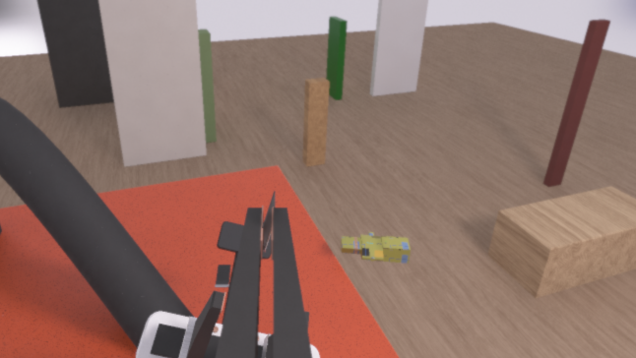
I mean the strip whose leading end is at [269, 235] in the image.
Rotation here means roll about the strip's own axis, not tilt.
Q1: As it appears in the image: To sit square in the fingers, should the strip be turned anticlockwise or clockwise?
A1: anticlockwise
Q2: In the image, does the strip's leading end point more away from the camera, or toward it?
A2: away
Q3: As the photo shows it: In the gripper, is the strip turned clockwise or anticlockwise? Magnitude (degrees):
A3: 18° clockwise
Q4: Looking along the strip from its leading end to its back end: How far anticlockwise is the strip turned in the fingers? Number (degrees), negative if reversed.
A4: 18
